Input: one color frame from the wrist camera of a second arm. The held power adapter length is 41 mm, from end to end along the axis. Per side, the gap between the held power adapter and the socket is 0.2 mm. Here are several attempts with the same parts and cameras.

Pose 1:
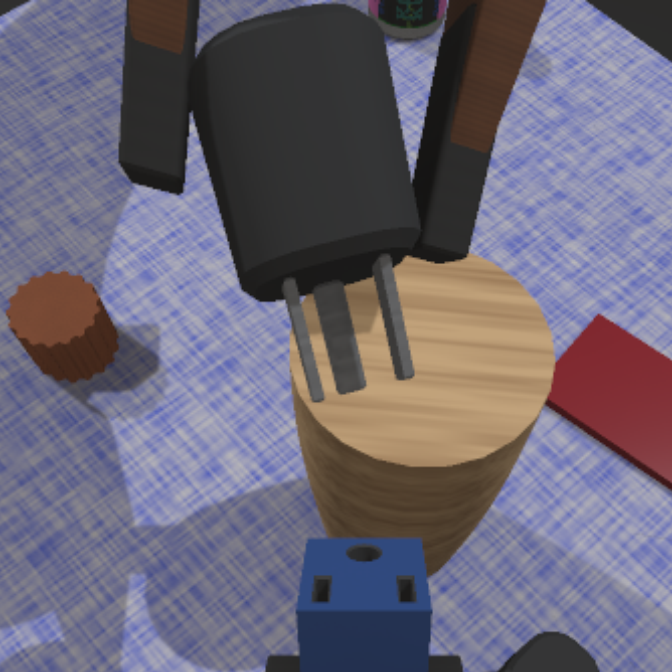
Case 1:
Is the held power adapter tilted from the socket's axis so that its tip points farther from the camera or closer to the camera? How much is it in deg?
15° closer
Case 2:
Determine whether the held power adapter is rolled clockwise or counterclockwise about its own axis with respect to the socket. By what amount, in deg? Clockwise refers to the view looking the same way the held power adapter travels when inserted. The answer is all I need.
10° counterclockwise
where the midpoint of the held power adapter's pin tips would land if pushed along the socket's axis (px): [358, 540]

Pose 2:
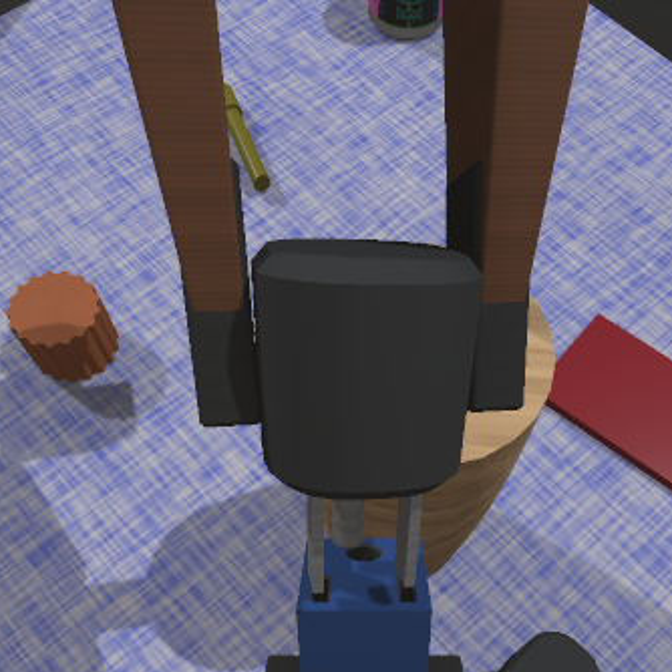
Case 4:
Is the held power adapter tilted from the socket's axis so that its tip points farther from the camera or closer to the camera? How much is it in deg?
0°
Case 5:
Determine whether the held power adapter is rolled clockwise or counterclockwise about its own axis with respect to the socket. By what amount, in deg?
10° counterclockwise
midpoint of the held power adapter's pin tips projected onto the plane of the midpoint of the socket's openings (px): [354, 585]

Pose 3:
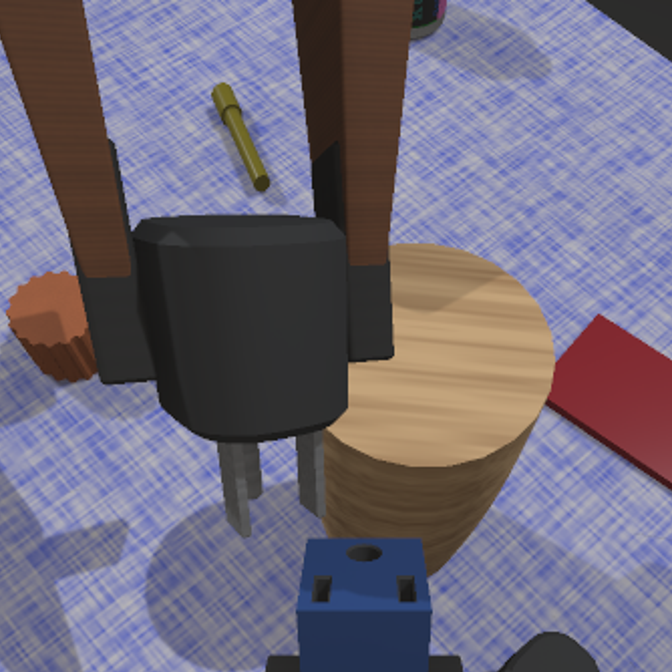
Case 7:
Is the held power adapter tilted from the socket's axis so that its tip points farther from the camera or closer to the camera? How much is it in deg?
0°
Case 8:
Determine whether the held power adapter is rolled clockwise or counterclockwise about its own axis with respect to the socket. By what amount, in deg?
32° counterclockwise
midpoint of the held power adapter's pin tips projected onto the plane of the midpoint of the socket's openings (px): [266, 541]

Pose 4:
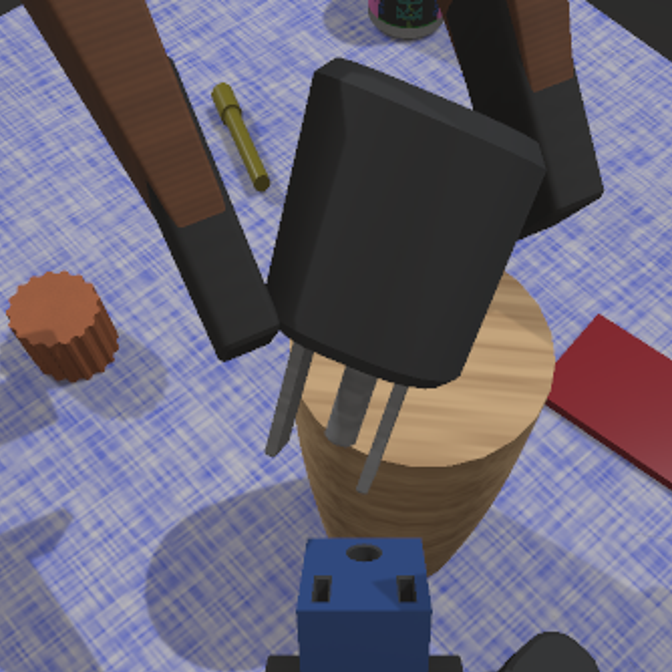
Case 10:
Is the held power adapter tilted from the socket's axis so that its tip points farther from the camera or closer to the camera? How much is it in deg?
3° farther
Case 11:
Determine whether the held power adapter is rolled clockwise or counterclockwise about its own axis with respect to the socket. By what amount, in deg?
11° clockwise
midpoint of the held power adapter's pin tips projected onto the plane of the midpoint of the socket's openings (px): [333, 571]

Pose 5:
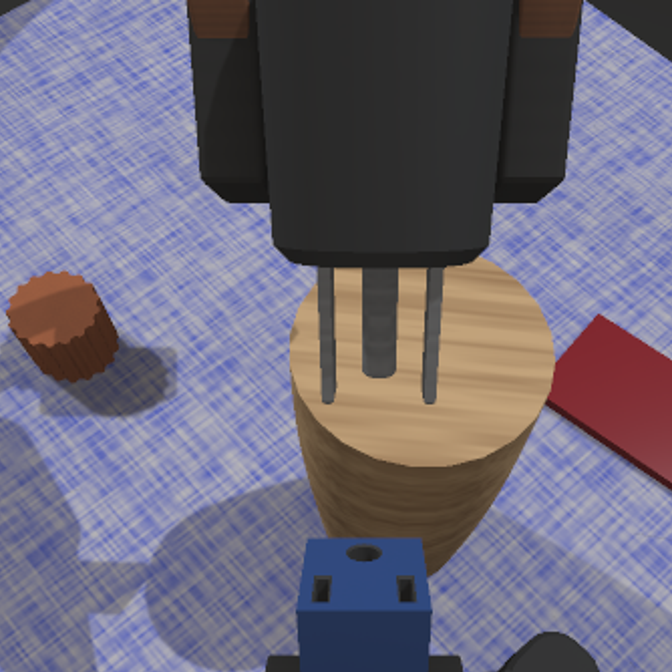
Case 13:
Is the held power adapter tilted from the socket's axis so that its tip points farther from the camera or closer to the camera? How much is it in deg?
0°
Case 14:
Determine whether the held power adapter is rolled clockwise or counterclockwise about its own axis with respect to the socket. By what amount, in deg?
1° clockwise
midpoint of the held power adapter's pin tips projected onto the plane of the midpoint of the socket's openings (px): [376, 564]

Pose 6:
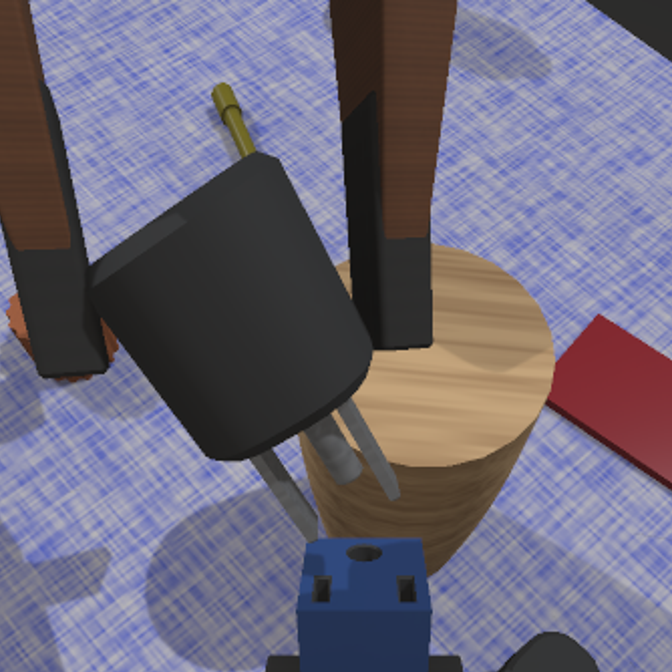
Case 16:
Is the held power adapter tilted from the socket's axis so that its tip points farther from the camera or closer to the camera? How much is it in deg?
4° farther
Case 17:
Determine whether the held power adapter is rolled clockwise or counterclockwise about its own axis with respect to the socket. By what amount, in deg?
3° counterclockwise
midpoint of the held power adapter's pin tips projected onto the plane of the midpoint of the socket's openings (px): [353, 571]

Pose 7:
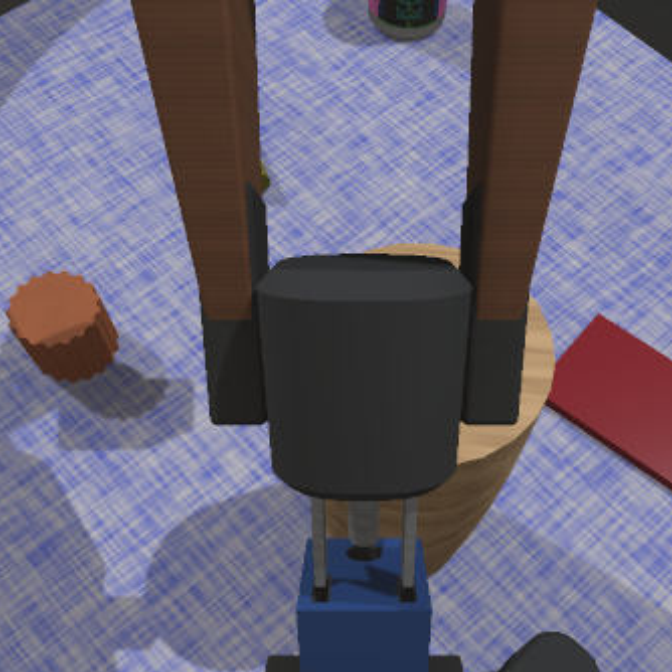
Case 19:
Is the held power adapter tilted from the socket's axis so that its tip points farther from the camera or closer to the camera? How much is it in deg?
0°
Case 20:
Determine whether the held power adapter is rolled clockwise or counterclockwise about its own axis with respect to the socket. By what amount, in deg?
0°
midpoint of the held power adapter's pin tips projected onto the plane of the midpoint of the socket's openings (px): [364, 571]

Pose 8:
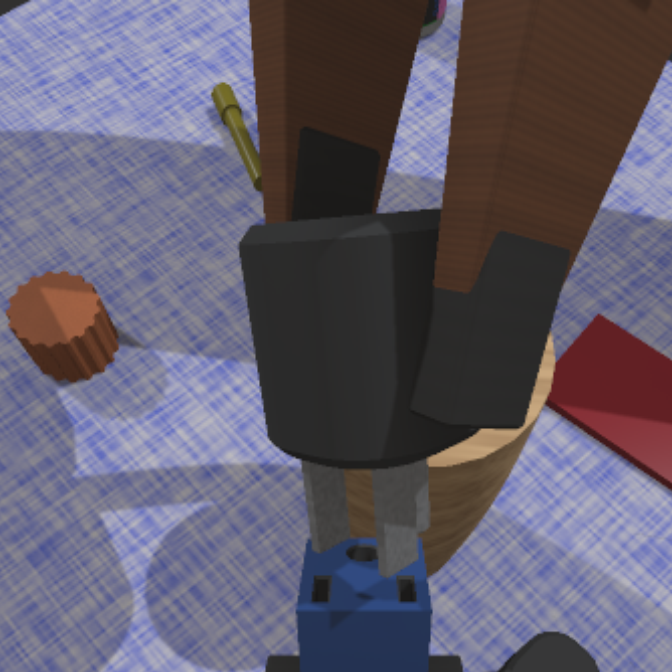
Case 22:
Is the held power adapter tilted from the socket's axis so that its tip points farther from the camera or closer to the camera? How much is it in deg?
3° closer
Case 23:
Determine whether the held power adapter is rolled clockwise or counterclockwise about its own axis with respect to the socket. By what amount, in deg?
42° clockwise
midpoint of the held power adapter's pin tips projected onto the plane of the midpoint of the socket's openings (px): [387, 587]
